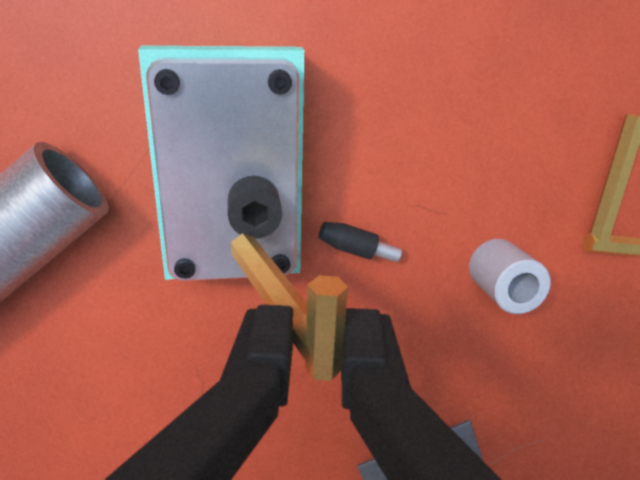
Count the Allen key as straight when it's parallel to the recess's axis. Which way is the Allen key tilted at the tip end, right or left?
Left
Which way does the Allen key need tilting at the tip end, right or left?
Right
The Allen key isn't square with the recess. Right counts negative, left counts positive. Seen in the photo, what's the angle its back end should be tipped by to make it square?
18°
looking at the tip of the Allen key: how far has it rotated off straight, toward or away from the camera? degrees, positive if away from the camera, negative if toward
-2°
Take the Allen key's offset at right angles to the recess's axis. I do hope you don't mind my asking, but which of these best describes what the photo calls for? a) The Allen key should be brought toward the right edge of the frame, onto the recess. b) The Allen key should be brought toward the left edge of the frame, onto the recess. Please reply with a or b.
a
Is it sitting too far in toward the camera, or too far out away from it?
Too far out away from it
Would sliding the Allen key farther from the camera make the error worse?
Yes
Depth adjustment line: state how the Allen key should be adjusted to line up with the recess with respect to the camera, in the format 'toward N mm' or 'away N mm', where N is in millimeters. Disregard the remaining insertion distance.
toward 5.8 mm
